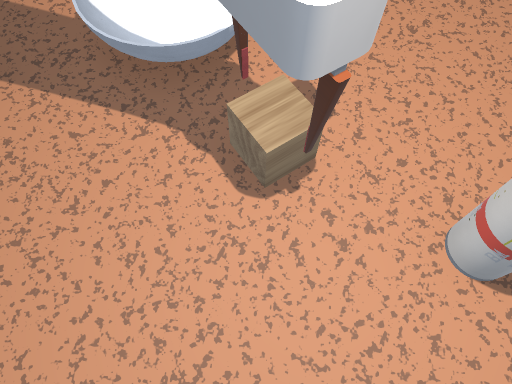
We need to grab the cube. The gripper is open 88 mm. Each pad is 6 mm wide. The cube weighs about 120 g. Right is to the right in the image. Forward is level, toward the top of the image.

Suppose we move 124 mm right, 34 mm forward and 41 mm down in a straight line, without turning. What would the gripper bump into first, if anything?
Nothing
